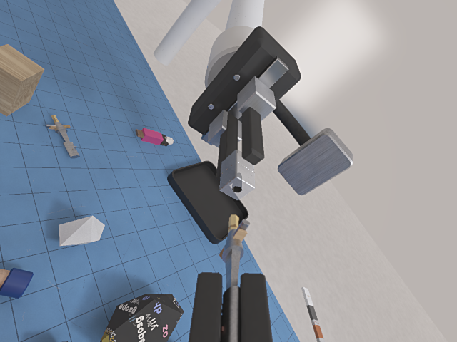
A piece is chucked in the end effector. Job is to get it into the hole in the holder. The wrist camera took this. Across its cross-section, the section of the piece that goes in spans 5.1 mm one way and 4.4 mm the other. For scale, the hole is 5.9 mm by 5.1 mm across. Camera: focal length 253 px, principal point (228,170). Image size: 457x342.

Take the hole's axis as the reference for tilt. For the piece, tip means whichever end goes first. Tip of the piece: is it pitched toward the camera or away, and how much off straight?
Away, 12°

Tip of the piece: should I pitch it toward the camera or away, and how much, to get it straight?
Toward, 12°

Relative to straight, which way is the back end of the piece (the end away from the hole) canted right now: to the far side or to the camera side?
Camera side

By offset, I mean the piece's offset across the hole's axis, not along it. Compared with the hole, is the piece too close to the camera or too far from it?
Too far

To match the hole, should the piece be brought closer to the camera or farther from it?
Closer

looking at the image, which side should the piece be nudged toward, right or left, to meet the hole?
right
